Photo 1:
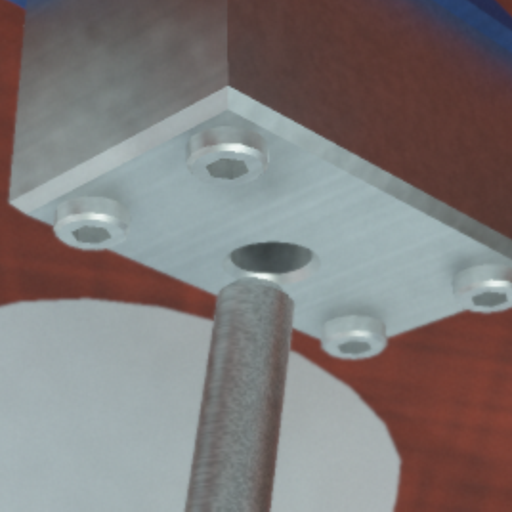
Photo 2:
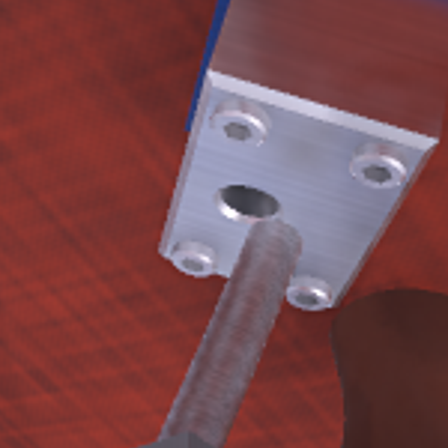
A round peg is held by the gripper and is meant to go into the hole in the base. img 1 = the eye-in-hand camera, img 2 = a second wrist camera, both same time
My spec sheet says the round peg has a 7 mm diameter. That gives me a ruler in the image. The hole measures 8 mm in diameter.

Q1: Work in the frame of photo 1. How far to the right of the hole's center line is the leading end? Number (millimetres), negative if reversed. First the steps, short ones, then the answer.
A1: Leading end at [257, 288], hole at [271, 264]
Gap along the axis ≈ 6.1 mm
Pushed straight in, it lands at [256, 227]
Its miss has a component of 14.1 px left
Scale that way ≈ 10.58 px/mm
Offset = 14.1 / 10.58 = 1.3 mm
Answer: -1.3

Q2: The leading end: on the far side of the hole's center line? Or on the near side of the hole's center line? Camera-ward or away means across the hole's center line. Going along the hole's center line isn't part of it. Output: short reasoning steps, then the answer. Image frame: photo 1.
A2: Photo 1: leading end at [257, 288], hole at [271, 264]
Photo 2: leading end at [279, 230], hole at [248, 205]
Let g be the gap along the axis, d the offset away from photo 1's camera, and s the offset to the right in photo 1
s ≈ -1.3 mm
In photo 1 it looks 2.1 mm out along the axis: 0.9 g + 0.43 d = 2.1
In photo 2 it looks 4.6 mm across the axis (right is positive): -0.71 d + 0.71 s = 4.6
Solving: g = 6.0 mm, d = -7.8 mm
Answer: near side
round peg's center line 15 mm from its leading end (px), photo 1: [235, 452]
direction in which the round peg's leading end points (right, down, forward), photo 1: [0.16, -0.80, 0.58]
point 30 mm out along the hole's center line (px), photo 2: [186, 411]
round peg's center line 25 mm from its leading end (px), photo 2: [210, 396]
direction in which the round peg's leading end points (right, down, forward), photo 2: [0.37, -0.58, 0.73]
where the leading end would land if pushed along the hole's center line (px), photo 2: [290, 190]

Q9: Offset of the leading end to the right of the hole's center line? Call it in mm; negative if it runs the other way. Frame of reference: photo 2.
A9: 4.7

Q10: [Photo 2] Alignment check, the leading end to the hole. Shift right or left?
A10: left

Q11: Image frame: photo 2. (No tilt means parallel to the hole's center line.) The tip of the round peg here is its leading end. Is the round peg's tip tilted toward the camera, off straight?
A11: No.
